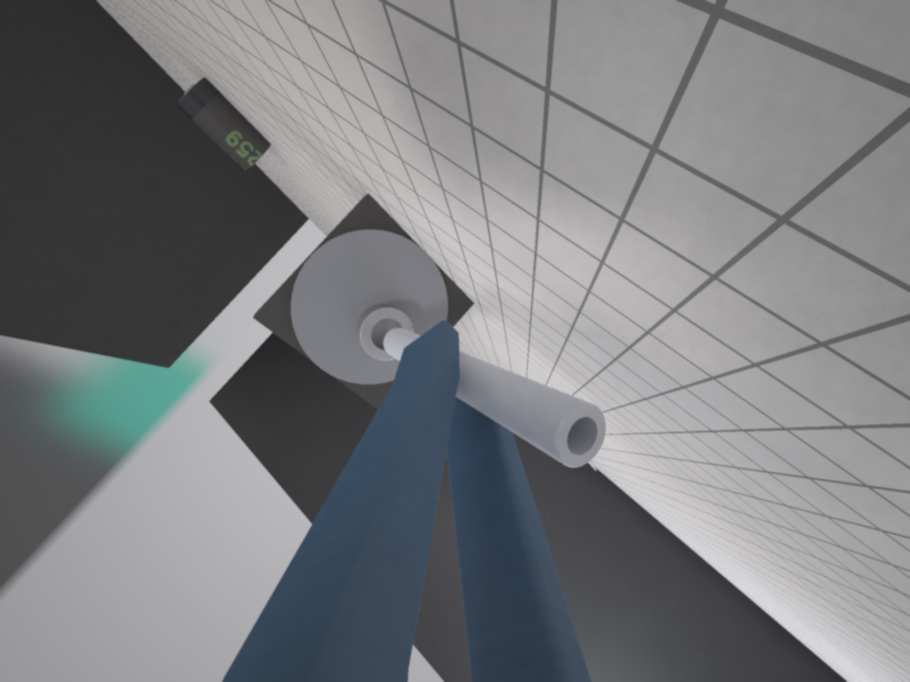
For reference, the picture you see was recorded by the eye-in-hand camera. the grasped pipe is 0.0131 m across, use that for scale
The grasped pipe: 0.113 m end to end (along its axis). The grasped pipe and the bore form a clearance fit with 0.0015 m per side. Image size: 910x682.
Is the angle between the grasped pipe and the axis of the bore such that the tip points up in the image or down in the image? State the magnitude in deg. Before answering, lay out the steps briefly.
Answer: Tip at [397, 342]
50 mm back along its center line: [444, 366]
If it were straight, that would be at [433, 378]
The difference has a component of 10.9 px up in the image
At about 2.82 px/mm, that's 10.9 / 2.82 = 3.9 mm
Its tail end leans asin(3.9 / 50) = 4° that way, so its tip points down in the image
Answer: down, 4°

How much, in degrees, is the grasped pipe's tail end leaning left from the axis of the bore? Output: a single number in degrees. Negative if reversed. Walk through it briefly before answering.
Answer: Tip at [397, 342]
50 mm back along its center line: [444, 366]
If it were straight, that would be at [433, 378]
The difference has a component of 11.6 px right
At about 2.84 px/mm, that's 11.6 / 2.84 = 4.1 mm
Its tail end leans asin(4.1 / 50) = 5° that way, so its tip points left
Answer: -5

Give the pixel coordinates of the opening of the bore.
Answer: [387, 334]

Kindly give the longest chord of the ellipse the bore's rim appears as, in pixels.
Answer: 33 px

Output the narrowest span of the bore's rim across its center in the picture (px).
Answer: 31 px

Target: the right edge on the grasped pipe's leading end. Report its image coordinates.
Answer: [411, 340]

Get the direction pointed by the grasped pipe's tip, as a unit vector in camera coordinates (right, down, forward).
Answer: [-0.44, -0.16, 0.89]

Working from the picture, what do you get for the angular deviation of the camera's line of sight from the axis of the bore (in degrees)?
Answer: 18°

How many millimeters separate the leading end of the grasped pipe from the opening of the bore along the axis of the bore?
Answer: 16.4 mm

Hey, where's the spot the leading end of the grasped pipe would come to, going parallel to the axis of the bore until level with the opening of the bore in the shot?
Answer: [389, 334]

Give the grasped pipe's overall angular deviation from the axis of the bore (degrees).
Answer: 6°
